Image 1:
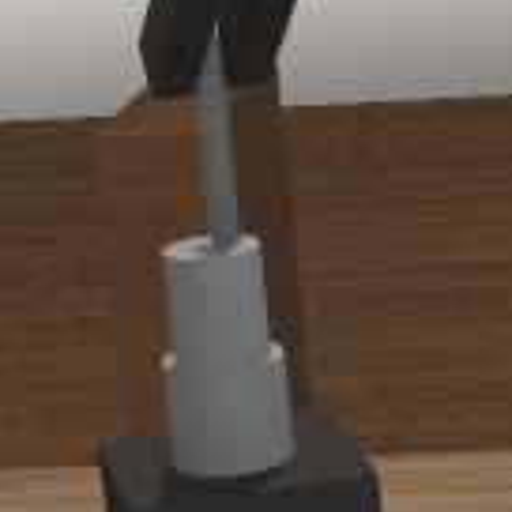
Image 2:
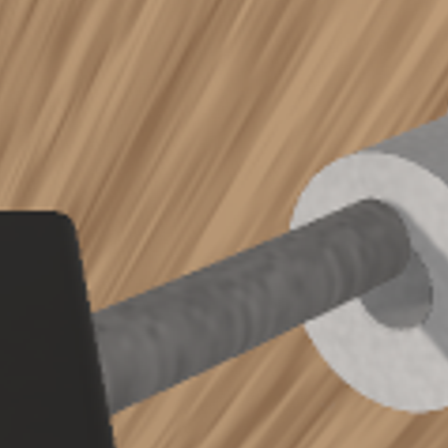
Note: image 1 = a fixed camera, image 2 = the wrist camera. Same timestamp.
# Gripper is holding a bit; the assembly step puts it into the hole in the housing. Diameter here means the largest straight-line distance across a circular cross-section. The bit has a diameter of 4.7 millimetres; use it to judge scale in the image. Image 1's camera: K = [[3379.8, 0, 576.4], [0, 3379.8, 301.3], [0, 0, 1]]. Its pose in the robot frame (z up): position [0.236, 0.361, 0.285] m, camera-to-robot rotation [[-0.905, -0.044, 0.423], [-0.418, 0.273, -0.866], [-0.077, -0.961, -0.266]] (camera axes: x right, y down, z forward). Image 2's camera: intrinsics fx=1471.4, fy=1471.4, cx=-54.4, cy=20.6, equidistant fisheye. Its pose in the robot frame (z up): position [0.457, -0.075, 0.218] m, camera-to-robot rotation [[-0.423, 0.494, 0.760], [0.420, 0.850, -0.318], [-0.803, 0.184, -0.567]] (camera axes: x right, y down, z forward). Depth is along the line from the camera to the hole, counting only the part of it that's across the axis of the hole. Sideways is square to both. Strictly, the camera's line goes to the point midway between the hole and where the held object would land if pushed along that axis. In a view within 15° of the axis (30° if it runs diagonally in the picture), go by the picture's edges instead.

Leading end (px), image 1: (226, 242)
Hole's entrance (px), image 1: (210, 247)
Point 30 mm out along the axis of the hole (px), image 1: (190, 60)
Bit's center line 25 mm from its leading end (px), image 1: (209, 87)
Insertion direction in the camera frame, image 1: [0.08, 0.96, 0.27]
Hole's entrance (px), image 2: (389, 284)
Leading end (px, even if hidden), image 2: (381, 237)
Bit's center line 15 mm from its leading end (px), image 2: (193, 323)
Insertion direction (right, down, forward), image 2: [0.80, -0.18, 0.57]
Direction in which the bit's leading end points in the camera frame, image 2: [0.80, -0.18, 0.57]
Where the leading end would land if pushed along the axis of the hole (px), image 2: (383, 236)
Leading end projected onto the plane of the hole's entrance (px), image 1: (226, 243)
